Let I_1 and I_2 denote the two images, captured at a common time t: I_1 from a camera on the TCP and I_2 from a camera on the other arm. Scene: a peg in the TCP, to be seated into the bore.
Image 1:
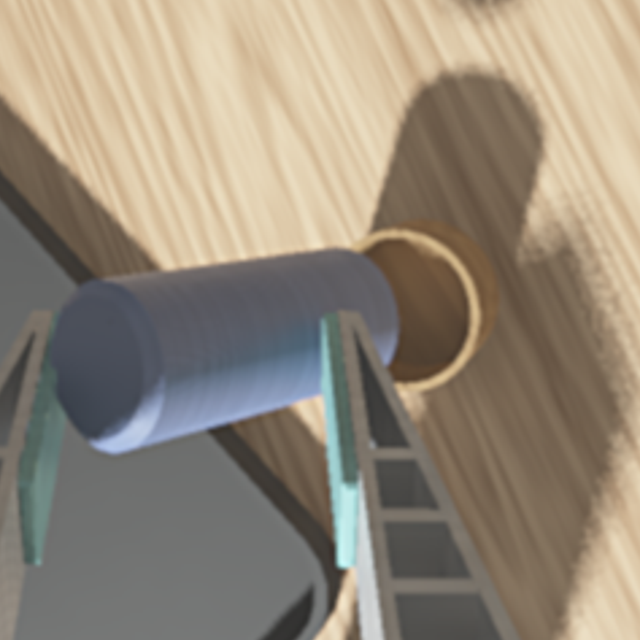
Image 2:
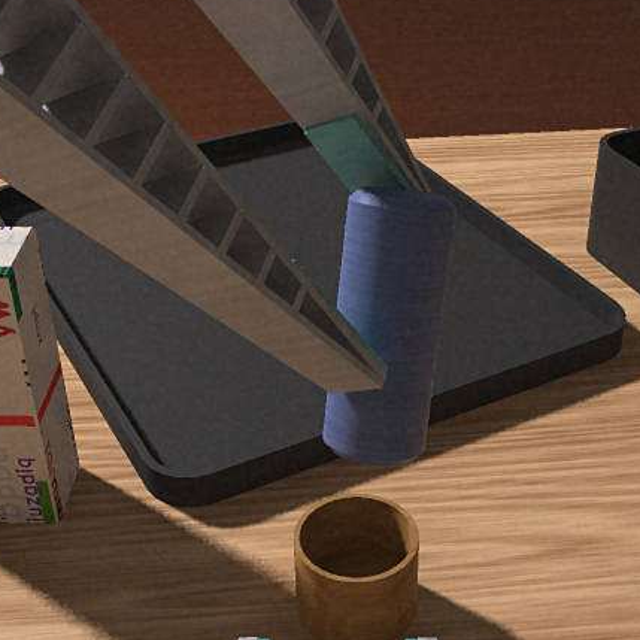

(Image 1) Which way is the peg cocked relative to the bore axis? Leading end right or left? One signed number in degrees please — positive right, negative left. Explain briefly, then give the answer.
Leading end at [348, 314]
50 mm back along its center line: [130, 359]
If it were straight, that would be at [244, 375]
The difference has a component of 124.6 px left
At about 6.97 px/mm, that's 124.6 / 6.97 = 17.9 mm
Its back end leans asin(17.9 / 50) = 21° that way, so its leading end points right
So: 21
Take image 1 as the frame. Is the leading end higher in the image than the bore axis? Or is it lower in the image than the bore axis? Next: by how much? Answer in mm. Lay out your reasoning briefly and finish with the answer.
Leading end at [348, 314], bore at [399, 310]
Gap along the axis ≈ 23.9 mm
Pushed straight in, it lands at [383, 293]
Its miss has a component of 16.0 px up in the image
Scale that way ≈ 5.57 px/mm
Offset = 16.0 / 5.57 = 2.9 mm
So: Higher, 2.9 mm
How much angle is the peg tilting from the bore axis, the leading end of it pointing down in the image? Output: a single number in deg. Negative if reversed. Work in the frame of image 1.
0
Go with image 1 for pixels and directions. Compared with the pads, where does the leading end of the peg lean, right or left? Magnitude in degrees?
Right, 42°
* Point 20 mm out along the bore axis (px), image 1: [371, 328]
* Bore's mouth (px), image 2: [356, 535]
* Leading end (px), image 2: [372, 450]
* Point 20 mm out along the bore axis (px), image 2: [356, 469]
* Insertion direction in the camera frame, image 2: [0.01, 0.82, 0.57]
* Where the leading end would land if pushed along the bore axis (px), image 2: [372, 530]
